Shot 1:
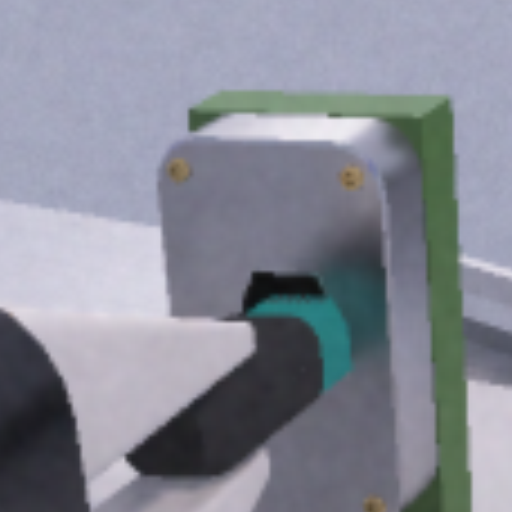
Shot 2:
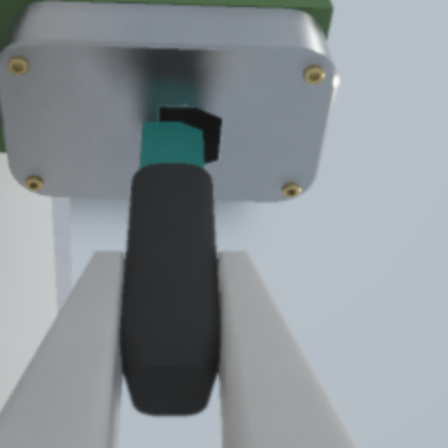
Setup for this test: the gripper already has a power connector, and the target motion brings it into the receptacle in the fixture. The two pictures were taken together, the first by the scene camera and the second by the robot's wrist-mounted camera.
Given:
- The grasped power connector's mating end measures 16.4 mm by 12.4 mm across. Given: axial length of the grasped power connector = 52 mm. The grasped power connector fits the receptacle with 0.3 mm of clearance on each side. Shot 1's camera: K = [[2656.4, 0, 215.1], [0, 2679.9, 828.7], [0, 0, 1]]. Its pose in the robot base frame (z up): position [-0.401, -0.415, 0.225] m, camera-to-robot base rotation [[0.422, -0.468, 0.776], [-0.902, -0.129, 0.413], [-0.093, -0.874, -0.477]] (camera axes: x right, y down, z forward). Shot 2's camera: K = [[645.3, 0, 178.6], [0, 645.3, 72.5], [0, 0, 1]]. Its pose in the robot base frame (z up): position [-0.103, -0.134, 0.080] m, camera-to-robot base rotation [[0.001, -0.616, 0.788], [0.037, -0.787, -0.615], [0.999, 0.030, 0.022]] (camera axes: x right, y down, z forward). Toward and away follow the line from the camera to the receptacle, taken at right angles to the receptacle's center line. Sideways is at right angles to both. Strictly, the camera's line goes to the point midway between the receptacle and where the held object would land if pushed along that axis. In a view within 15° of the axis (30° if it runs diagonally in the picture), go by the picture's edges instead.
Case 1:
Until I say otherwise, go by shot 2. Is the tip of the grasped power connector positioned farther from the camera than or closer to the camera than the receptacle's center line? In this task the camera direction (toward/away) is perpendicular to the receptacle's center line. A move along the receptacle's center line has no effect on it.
Farther
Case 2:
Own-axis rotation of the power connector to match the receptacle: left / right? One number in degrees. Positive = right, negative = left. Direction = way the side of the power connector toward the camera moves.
2
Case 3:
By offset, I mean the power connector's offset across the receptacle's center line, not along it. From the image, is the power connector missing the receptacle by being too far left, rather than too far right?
Yes
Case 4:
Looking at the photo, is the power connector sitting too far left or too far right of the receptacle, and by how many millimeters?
Too far left, 3.6 mm
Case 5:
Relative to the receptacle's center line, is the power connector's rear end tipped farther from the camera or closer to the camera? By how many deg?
0 degrees
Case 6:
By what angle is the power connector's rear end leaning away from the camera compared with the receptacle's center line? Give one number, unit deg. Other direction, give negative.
0
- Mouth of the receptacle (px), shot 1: [287, 311]
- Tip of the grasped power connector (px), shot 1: [305, 332]
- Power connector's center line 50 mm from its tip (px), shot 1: [168, 436]
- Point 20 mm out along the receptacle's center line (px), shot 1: [234, 349]
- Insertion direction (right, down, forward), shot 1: [0.45, -0.46, 0.76]
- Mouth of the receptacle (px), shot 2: [189, 138]
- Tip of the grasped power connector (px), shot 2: [172, 150]
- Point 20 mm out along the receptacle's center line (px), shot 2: [190, 210]
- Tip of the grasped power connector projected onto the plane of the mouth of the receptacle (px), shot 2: [172, 149]
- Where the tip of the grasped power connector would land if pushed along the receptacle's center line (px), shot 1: [306, 331]
